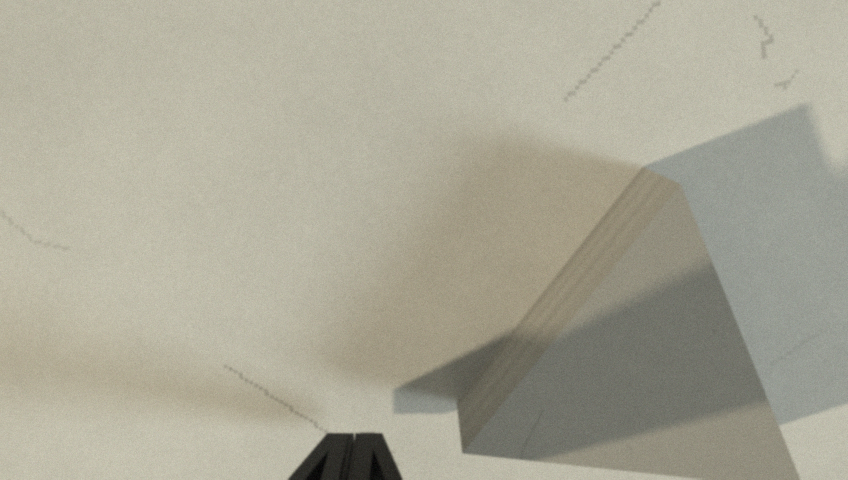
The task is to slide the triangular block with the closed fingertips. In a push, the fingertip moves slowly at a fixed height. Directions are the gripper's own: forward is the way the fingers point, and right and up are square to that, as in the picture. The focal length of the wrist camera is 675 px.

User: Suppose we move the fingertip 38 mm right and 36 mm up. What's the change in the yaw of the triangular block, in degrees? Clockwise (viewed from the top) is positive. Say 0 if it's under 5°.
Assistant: 8

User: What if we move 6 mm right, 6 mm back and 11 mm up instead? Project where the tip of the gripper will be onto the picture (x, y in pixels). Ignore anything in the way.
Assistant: (388, 401)

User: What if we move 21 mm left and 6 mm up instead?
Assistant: (212, 413)
